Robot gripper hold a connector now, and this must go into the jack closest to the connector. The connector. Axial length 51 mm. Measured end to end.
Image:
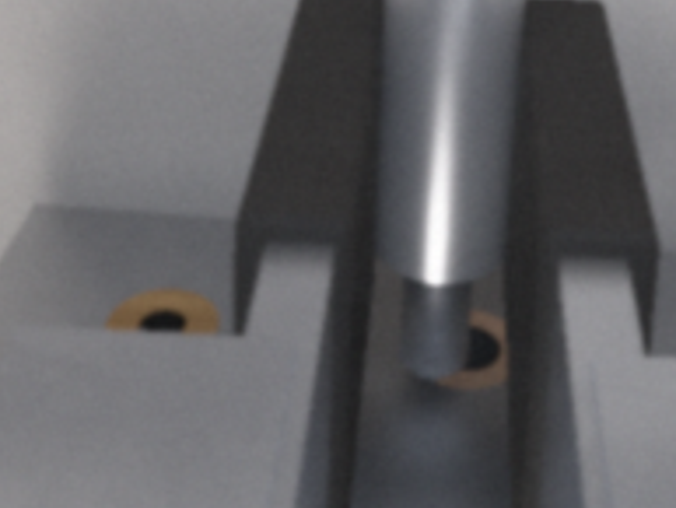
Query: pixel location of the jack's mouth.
(465, 347)

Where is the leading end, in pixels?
(433, 362)

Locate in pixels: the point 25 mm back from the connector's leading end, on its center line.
(449, 78)

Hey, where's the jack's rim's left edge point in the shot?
(429, 345)

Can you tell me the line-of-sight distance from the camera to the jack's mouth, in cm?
12.3 cm

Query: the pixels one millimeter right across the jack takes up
12.1

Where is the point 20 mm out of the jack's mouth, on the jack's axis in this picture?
(477, 129)

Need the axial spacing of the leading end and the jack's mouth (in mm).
1.1 mm

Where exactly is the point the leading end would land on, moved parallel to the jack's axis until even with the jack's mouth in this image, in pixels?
(432, 374)

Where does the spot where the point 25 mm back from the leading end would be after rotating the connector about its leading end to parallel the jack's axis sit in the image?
(447, 78)

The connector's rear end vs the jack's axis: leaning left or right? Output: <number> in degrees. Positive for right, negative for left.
+0.4

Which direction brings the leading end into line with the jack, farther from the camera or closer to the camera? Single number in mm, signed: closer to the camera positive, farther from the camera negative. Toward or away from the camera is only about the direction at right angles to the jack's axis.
-3.5

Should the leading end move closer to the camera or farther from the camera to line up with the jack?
farther

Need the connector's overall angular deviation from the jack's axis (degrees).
0.4°
